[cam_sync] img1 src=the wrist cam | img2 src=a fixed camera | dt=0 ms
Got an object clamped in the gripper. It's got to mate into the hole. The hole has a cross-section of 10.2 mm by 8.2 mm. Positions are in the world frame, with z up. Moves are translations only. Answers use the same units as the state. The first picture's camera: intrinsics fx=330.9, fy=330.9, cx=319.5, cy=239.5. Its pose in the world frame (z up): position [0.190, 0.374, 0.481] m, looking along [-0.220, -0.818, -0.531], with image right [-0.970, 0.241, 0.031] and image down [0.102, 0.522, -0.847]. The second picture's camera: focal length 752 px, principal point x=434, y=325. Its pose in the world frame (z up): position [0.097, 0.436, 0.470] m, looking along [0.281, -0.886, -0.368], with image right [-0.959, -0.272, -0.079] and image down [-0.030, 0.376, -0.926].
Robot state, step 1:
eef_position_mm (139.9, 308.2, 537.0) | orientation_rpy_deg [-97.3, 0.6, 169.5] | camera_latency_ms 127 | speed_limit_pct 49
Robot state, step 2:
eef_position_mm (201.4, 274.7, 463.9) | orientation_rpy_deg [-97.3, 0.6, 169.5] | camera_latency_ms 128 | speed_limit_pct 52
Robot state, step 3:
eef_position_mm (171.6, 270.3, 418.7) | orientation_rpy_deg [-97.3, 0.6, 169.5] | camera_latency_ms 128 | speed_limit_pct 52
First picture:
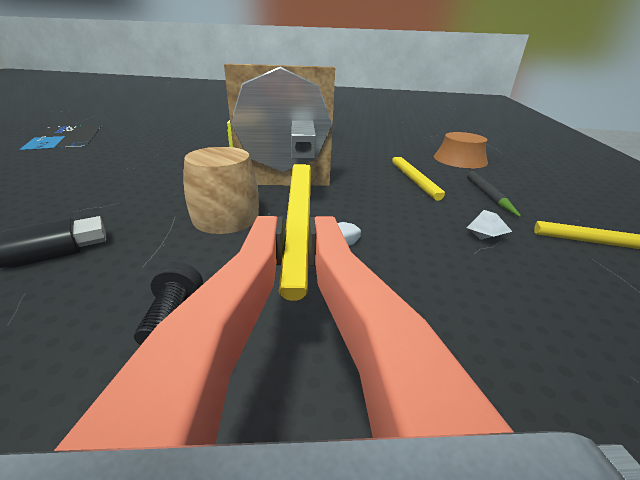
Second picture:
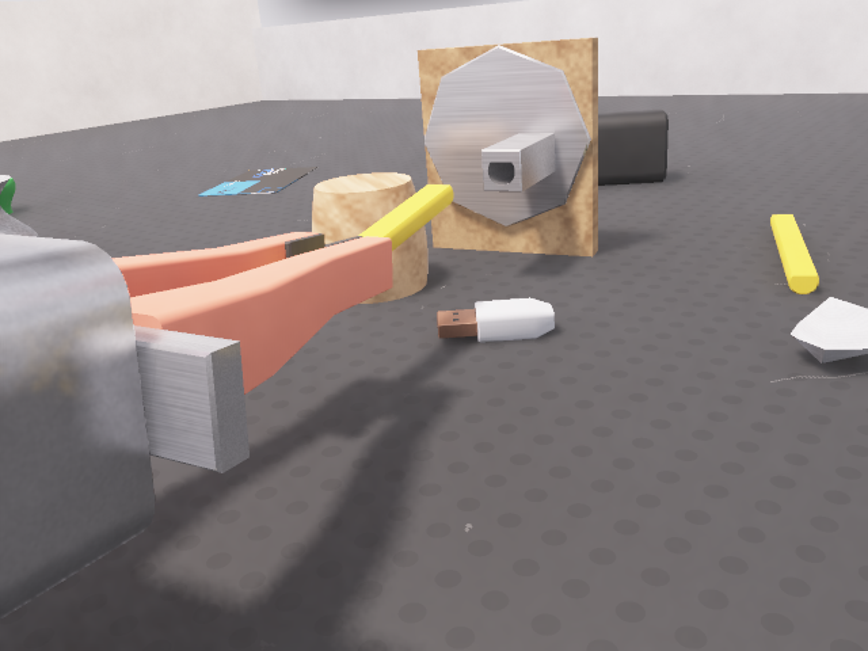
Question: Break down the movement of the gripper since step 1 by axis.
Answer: (31.7, -37.9, -118.3)
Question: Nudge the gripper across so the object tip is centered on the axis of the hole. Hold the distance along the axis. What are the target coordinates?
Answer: (170.0, 270.6, 416.3)
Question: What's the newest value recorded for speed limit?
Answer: 52%
